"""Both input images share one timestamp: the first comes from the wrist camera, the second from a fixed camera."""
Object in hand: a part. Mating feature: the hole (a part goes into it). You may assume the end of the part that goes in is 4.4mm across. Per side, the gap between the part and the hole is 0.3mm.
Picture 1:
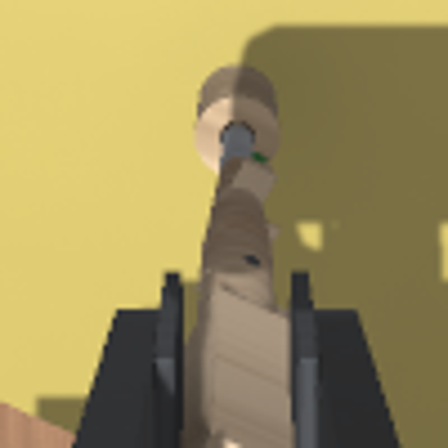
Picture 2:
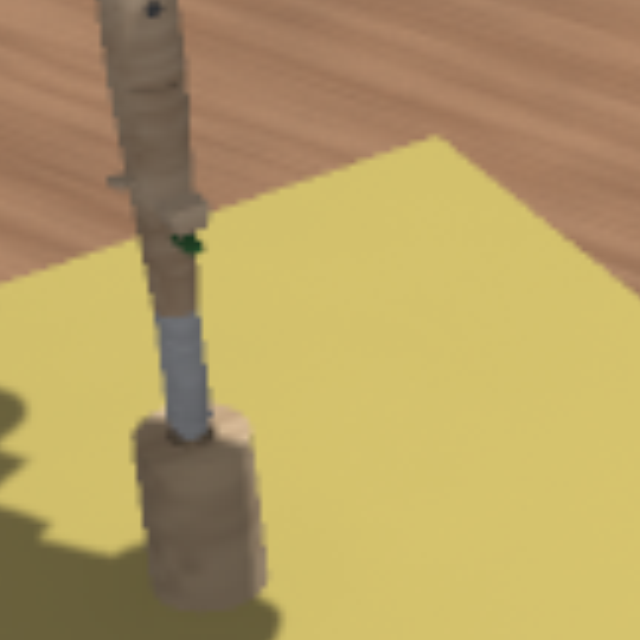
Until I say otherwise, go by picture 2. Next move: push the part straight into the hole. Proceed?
Yes. It's lined up and straight, so guide it straight in.
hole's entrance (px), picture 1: (237, 137)
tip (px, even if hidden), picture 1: (237, 137)
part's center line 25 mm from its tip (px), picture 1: (237, 200)
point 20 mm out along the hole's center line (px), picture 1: (237, 186)
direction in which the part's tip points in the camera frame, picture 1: [0.00, -0.33, 0.95]
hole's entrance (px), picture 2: (191, 434)
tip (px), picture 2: (191, 432)
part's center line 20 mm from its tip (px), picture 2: (170, 263)
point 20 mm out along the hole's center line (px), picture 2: (170, 265)
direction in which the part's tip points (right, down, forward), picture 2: [-0.03, 0.81, 0.59]
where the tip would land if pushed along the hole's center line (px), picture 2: (192, 434)
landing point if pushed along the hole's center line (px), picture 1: (237, 137)
